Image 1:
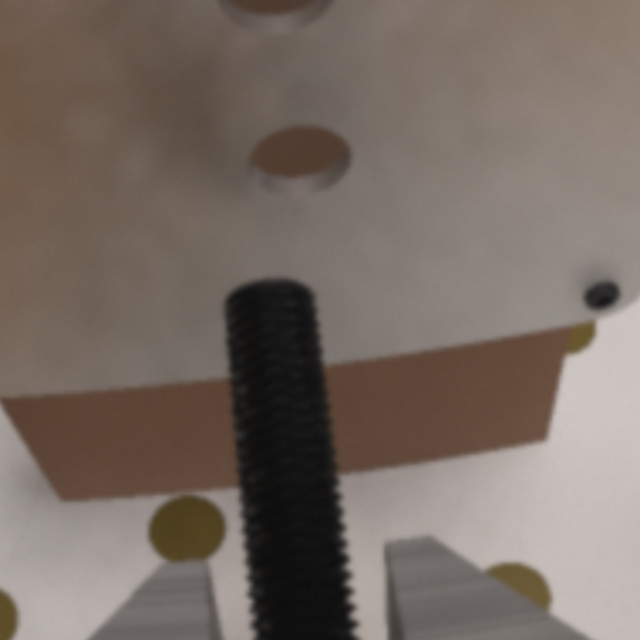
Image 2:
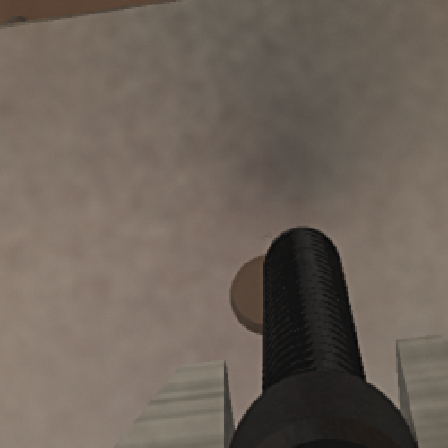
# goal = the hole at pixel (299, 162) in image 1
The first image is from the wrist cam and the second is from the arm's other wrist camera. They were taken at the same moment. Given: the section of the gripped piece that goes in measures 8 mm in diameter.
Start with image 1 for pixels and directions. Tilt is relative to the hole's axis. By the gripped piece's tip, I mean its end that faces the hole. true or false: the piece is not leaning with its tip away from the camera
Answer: true

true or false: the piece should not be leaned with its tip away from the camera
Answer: false

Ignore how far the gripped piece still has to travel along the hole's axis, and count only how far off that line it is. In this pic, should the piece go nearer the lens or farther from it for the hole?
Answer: Nearer

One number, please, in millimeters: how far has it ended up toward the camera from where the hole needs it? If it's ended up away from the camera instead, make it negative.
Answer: -7 mm

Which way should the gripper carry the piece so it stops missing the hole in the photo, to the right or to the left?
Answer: It should carry it to the right.
